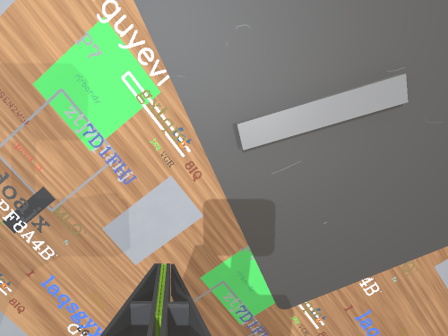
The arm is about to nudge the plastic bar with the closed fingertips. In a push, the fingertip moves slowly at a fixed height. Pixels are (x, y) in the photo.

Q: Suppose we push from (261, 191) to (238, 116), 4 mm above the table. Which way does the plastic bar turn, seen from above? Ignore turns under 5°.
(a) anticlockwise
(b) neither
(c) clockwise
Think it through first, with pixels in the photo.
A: In the photo, it goes mostly up.
The center of mass is at (318, 113).
The push's line passes left of the center of mass.
Pushing up, left of the center of mass, turns it clockwise.
Answer: c
